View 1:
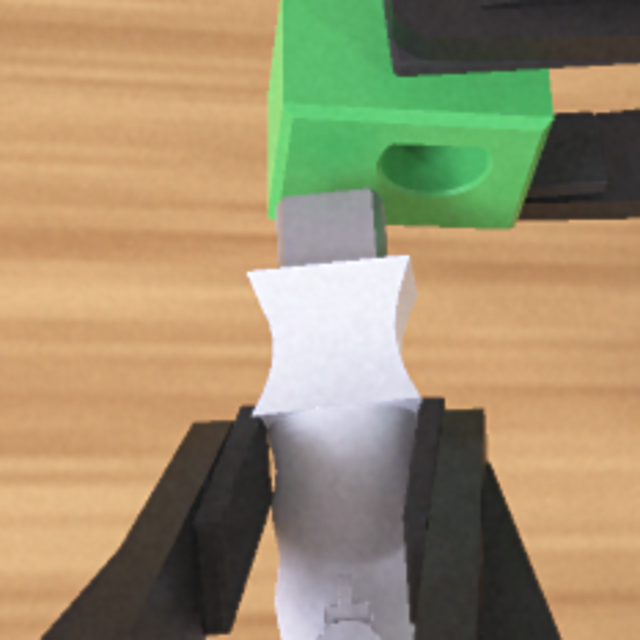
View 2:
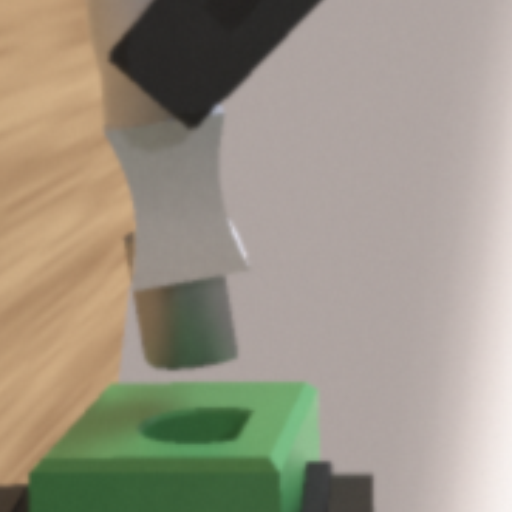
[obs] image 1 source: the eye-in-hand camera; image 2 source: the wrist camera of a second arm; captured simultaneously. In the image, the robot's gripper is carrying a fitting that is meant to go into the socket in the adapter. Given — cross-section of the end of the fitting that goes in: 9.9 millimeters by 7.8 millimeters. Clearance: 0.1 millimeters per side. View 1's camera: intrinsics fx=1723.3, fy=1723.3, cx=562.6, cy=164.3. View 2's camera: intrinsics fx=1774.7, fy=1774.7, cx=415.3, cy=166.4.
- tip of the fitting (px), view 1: (330,204)
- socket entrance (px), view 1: (434,165)
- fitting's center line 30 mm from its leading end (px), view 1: (349,526)
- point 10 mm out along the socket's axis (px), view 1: (440,257)
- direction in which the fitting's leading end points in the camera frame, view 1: [-0.11, -0.89, 0.44]
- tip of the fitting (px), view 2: (202,352)
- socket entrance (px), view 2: (205,424)
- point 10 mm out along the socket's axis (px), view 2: (200,302)
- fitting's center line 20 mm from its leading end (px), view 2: (164,123)
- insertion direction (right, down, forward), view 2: [0.02, 0.99, 0.13]
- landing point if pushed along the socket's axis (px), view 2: (204,394)
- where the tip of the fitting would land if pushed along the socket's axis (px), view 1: (329,171)

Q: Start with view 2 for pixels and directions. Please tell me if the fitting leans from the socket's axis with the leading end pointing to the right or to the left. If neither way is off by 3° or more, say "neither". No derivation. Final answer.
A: right

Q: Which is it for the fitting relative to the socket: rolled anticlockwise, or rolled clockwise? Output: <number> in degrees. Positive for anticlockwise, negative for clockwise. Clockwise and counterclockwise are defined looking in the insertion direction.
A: 13

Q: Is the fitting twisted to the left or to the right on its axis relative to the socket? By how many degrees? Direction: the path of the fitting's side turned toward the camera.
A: right, 13°

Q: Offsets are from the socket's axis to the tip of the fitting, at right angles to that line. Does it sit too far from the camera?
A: Yes.

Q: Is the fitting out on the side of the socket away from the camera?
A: Yes

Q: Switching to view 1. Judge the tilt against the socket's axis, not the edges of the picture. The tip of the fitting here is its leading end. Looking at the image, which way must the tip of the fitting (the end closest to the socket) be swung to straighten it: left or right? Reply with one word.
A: right

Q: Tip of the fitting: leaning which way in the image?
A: Left

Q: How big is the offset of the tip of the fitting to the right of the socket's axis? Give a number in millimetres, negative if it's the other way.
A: -9.8

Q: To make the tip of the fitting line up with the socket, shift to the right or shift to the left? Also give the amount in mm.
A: right, 9.8 mm
